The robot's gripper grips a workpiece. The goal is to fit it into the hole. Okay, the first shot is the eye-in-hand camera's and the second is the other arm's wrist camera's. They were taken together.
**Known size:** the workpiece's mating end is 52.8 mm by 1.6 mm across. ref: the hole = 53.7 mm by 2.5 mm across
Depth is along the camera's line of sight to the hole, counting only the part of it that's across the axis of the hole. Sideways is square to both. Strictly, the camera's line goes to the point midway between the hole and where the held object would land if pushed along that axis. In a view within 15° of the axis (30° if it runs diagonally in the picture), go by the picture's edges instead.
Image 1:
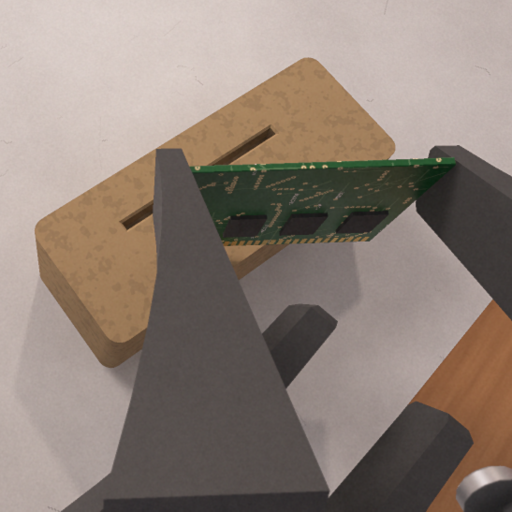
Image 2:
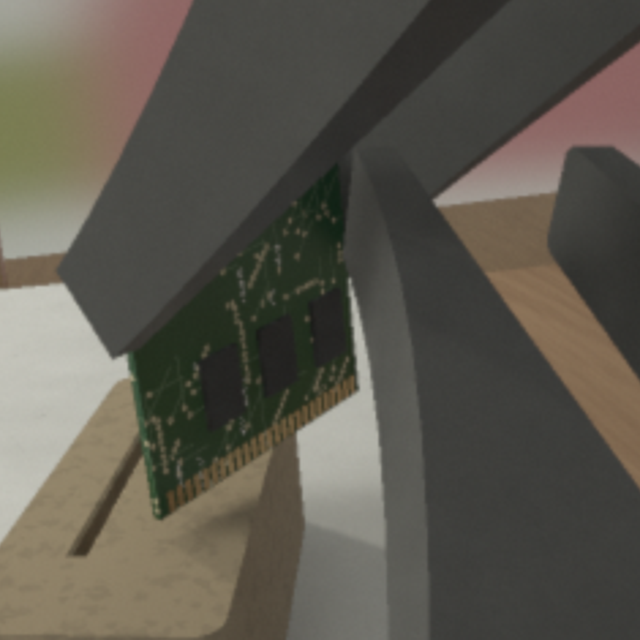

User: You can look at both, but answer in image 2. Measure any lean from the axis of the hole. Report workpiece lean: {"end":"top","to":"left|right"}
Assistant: {"end":"top","to":"left"}

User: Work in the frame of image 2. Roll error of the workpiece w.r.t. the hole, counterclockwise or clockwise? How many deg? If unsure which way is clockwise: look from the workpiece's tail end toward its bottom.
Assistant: 34° clockwise

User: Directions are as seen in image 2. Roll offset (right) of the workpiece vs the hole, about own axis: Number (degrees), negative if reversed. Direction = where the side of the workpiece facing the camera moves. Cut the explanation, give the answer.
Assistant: -34

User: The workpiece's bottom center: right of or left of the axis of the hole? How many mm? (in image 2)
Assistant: 26 mm right

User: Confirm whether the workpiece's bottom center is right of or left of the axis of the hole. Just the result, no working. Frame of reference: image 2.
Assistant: Right

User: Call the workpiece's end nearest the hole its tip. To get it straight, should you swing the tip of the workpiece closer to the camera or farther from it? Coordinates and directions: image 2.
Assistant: closer

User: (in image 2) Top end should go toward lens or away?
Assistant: away

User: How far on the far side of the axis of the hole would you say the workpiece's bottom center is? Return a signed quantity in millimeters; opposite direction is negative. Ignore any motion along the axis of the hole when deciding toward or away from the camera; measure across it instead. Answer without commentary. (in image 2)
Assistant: -6

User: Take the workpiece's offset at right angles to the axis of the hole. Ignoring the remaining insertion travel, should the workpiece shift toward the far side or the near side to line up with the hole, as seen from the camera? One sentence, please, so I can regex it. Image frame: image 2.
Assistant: It should shift toward the far side.
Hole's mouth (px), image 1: (201, 176)
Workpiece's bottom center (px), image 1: (268, 242)
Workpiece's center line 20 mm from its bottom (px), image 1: (287, 214)
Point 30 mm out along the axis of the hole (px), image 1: (226, 118)
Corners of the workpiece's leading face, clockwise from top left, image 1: (170, 242), (365, 235), (366, 241), (171, 248)
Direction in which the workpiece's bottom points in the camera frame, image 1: [0.01, 0.33, 0.95]
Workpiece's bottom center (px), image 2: (266, 449)
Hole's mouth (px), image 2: (120, 478)
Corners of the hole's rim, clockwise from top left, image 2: (147, 421), (159, 420), (85, 554), (70, 554)
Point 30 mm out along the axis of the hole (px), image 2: (98, 317)
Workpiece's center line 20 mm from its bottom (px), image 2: (252, 342)
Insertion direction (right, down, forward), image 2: [0.12, 0.96, 0.25]
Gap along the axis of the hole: 5 mm
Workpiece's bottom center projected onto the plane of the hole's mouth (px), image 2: (268, 474)
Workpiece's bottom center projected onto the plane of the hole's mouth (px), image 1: (263, 248)
